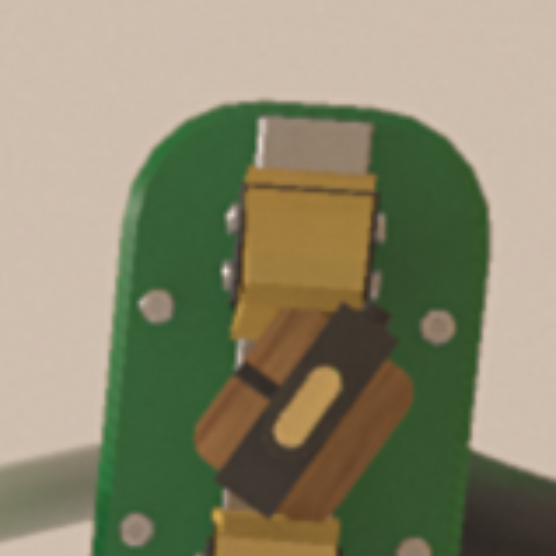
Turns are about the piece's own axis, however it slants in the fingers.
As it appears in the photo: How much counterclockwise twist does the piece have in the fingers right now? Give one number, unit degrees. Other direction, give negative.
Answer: -30
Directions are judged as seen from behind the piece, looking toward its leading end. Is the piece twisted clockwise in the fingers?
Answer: No
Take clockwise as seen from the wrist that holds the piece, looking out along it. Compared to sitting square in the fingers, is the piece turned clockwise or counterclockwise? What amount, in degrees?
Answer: 30° counterclockwise
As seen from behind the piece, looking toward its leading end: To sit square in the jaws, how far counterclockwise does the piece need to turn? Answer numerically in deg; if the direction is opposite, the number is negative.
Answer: -30
